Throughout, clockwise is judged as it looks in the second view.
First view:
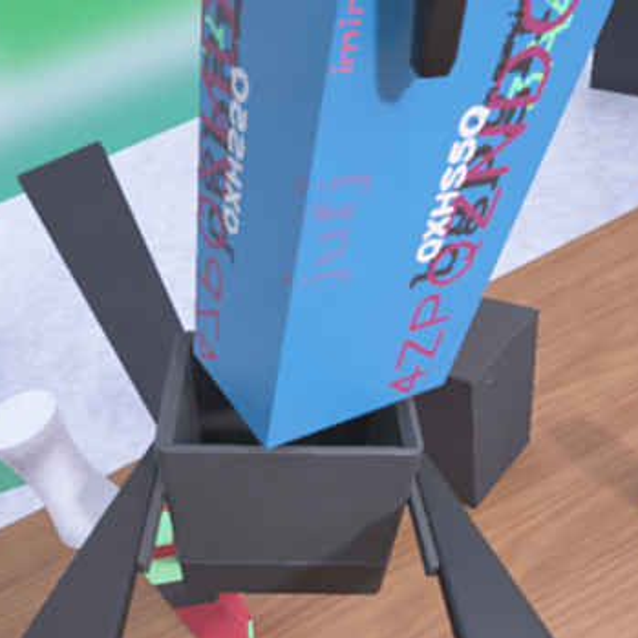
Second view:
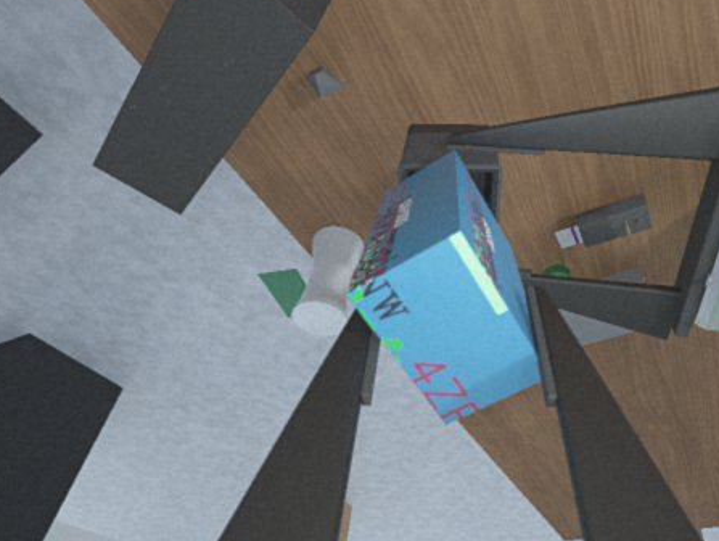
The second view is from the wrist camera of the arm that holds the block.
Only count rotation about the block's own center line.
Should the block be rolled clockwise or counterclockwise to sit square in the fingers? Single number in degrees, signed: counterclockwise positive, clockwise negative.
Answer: -31.4

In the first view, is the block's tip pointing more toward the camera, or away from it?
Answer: away
